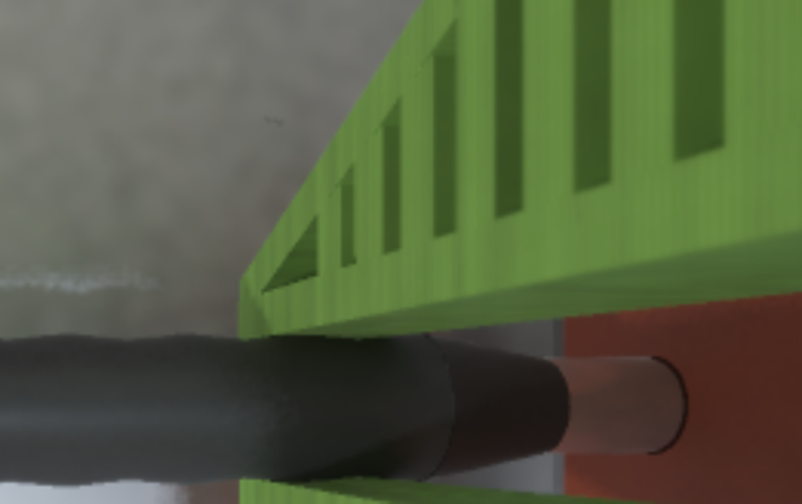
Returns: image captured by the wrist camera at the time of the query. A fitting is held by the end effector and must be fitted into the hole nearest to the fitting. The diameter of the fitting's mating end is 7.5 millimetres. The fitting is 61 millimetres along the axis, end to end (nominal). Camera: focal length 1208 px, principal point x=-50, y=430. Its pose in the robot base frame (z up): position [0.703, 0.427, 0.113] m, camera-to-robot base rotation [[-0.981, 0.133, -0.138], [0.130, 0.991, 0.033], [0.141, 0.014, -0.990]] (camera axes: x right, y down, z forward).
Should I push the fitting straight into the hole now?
Yes. It's lined up and straight, so slide it straight in.
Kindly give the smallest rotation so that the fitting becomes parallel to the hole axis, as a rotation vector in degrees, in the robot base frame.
[0, 0, 0]
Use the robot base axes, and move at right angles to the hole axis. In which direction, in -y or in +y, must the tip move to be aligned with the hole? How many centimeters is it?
0.00 cm
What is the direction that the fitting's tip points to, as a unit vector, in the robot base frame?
[-0.99, 0.12, 0.00]
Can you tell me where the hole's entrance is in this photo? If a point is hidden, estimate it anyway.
x=651, y=405
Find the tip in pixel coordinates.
x=650, y=405
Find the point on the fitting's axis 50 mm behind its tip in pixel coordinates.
x=34, y=410
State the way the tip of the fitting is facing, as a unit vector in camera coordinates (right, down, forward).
[0.99, -0.01, 0.14]
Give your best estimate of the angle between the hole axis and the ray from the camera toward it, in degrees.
51.7°
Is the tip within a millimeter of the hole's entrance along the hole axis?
yes
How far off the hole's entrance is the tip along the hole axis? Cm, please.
0.02 cm
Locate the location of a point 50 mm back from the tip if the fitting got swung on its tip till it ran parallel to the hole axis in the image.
x=34, y=410
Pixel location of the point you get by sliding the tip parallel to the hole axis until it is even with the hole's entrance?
x=651, y=405
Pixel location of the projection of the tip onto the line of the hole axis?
x=650, y=405
